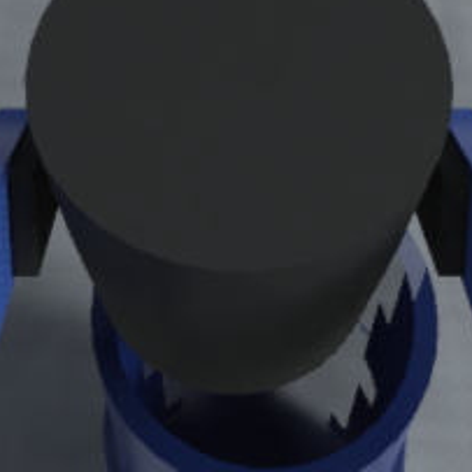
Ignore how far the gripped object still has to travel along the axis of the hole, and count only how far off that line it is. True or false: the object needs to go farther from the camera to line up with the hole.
False
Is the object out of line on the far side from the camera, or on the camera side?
On the far side from the camera, 2.9 mm.
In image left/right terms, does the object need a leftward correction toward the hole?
No
